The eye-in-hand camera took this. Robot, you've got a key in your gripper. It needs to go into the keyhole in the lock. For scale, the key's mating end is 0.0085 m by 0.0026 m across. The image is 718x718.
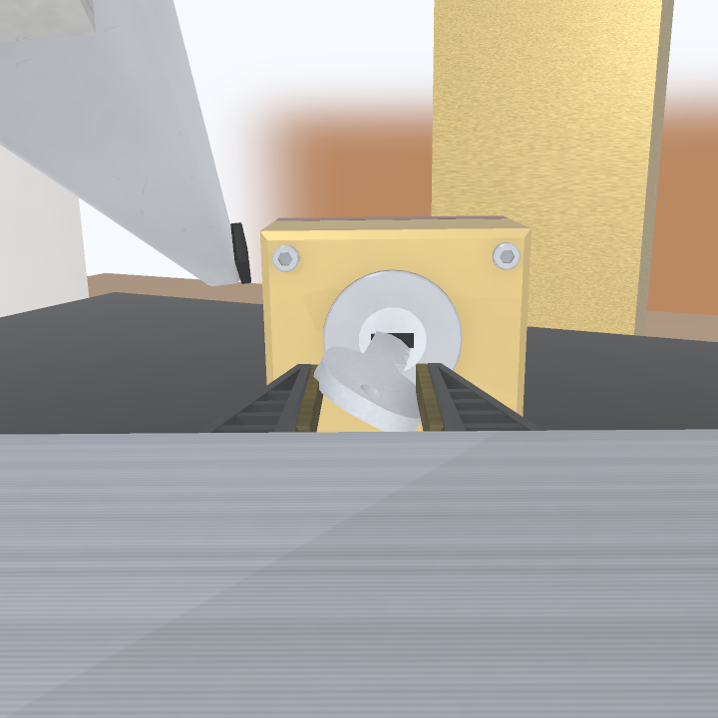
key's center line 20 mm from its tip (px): (380, 370)

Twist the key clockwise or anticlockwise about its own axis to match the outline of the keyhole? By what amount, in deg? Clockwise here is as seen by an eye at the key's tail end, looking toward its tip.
29° anticlockwise

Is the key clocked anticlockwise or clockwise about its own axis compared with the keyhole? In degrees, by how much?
29° clockwise
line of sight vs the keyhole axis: 14°
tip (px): (393, 342)
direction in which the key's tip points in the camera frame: [0.16, -0.28, 0.95]
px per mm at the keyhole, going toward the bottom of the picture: 4.5

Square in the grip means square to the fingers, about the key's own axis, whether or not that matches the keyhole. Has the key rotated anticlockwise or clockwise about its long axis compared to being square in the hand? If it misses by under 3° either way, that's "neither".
clockwise

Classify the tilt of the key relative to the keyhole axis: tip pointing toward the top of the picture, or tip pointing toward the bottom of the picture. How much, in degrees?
2° up
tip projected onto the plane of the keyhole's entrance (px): (393, 341)
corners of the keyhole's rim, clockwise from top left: (371, 333), (414, 332), (413, 347), (371, 348)

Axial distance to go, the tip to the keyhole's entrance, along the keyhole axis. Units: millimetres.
Unclear when looking along the axis: about 0 to 11 mm. A side view would settle it.

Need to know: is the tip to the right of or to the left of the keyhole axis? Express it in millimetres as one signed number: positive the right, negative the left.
0

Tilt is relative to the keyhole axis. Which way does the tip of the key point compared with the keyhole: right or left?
Right

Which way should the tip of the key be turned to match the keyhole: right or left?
Left
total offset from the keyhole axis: 0 mm
